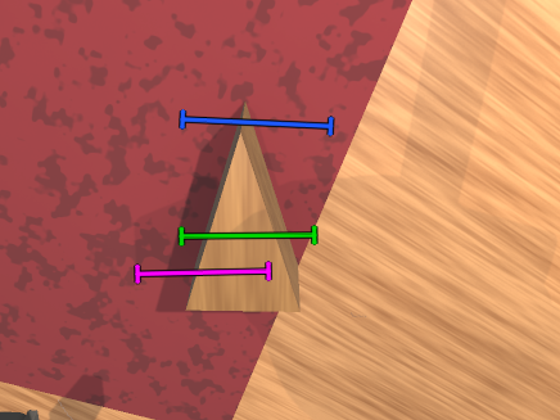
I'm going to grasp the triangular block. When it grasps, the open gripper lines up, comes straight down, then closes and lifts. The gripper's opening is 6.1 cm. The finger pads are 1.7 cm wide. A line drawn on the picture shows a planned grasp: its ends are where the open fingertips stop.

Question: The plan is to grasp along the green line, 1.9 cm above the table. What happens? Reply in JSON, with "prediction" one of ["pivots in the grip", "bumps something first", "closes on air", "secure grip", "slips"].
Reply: {"prediction": "secure grip"}
